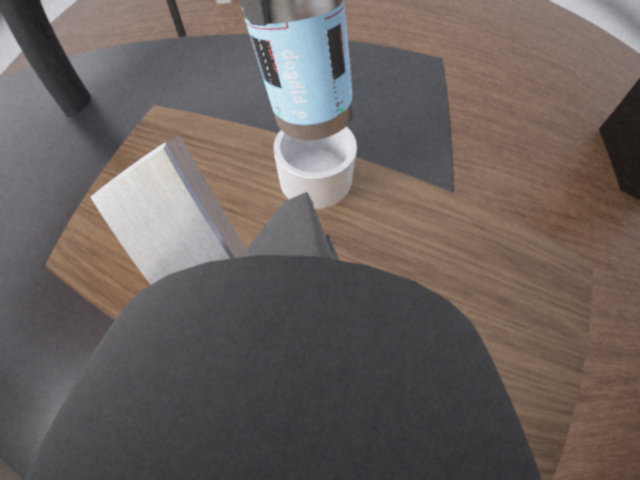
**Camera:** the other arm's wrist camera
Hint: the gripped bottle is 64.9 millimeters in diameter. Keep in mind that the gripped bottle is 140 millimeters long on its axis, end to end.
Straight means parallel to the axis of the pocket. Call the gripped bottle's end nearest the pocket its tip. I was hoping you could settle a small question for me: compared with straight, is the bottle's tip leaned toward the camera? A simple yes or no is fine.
Yes
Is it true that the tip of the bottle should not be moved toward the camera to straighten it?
Yes
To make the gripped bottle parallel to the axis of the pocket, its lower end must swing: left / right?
left
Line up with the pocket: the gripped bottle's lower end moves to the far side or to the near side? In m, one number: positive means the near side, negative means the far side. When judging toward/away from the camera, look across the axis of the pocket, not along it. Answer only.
0.0003
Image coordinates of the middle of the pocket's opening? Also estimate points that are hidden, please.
(315, 144)
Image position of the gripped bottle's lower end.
(315, 115)
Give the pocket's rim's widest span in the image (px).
71
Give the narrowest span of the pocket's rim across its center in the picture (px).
53
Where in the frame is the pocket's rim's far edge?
(314, 119)
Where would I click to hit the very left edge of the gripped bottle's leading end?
(280, 120)
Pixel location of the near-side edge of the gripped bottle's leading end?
(315, 140)
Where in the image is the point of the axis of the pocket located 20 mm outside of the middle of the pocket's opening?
(314, 130)
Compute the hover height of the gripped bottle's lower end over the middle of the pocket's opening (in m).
0.0377
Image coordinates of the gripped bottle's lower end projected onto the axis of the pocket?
(314, 115)
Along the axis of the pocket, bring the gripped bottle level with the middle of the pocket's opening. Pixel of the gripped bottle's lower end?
(315, 144)
